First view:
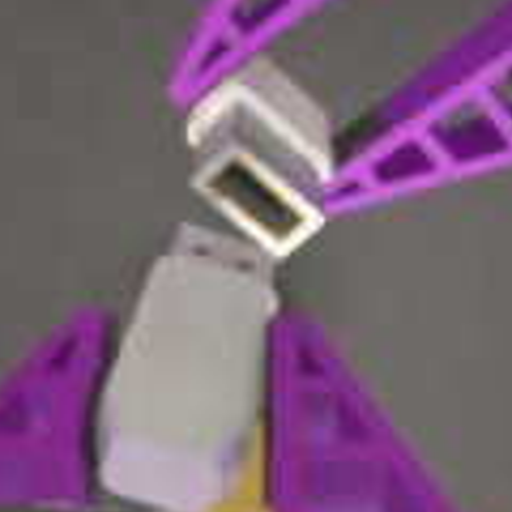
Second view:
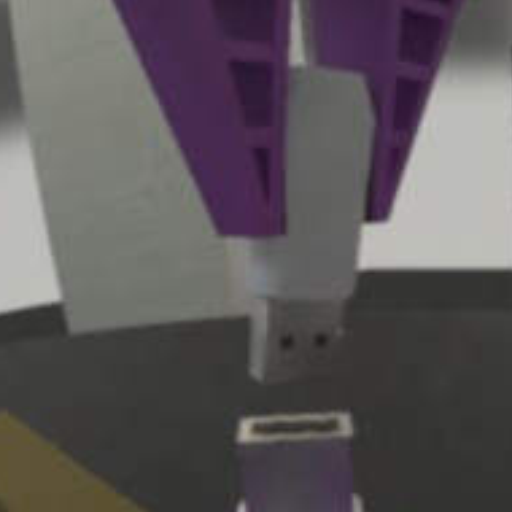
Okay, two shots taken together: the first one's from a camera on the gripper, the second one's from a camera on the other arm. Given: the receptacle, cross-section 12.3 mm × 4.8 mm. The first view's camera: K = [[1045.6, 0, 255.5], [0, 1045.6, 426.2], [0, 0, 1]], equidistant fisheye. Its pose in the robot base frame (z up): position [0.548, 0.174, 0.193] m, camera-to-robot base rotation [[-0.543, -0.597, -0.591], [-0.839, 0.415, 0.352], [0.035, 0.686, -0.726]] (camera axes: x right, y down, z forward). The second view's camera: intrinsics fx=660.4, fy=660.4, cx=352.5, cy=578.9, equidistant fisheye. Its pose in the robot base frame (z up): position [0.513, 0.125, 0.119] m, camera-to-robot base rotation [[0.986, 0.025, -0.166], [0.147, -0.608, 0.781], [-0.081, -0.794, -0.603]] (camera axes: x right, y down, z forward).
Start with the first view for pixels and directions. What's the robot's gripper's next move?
Tilt the grasped USB plug's back end 5.0° right and 3.6° away from the camera, pivoting on its tip. Twist it 26.5° clockwise, as seen from its back end. Shift the grasped USB plug 0.0036 m right and 0.0041 m towards the camera. Then guide it straight in.
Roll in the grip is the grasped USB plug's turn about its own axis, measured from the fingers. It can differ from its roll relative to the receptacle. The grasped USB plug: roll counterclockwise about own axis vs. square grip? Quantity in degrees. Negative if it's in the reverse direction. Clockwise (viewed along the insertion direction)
-16.9
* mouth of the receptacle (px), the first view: (258, 201)
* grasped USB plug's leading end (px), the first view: (224, 252)
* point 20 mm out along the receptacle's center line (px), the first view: (254, 289)
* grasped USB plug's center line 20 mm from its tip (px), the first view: (199, 338)
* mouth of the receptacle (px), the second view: (295, 426)
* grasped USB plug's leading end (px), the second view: (293, 374)
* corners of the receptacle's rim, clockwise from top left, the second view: (251, 422), (338, 418), (340, 431), (249, 436)
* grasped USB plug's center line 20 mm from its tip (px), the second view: (304, 236)
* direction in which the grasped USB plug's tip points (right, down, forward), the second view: [-0.10, 0.81, 0.58]
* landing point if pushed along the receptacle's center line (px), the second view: (295, 412)
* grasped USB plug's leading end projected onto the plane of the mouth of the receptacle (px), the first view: (226, 228)
